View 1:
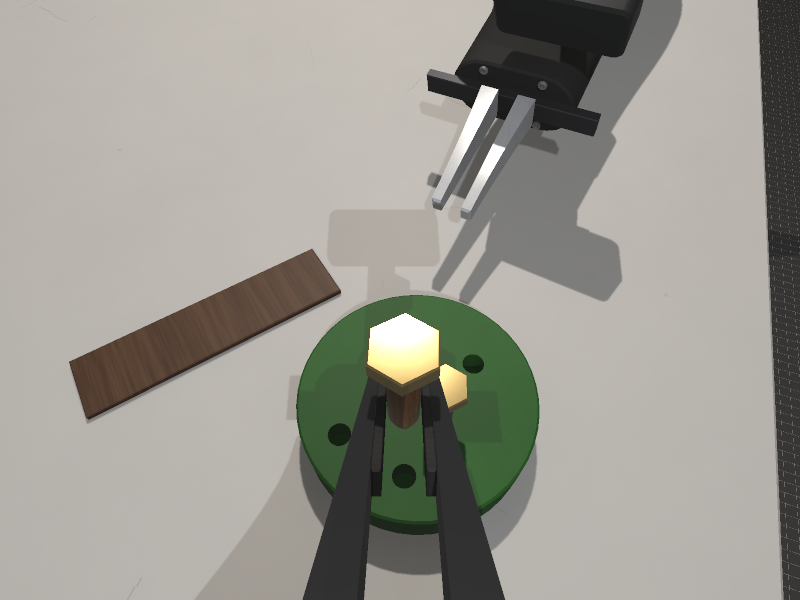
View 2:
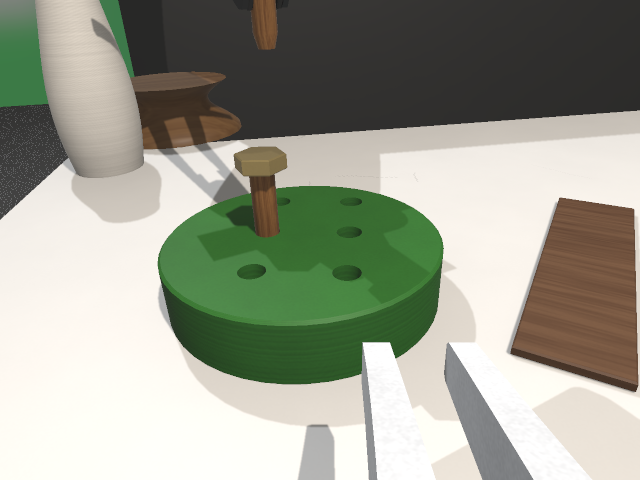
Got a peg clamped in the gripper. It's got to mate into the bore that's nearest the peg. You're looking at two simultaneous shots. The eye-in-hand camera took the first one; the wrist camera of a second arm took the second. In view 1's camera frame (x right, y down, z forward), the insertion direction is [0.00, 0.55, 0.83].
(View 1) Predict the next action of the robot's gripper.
It's lined up and straight, so guide it straight in.
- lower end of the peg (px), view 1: [403, 418]
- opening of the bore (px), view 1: [404, 476]
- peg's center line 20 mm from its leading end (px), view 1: [403, 392]
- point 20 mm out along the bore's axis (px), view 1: [404, 462]
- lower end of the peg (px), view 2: [266, 48]
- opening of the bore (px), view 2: [279, 201]
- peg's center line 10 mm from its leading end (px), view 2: [264, 20]
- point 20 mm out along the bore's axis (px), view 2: [275, 160]
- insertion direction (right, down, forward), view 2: [0.04, 0.88, 0.47]
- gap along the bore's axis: 65.7 mm
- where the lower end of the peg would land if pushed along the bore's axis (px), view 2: [279, 201]
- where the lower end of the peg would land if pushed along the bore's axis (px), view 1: [404, 475]
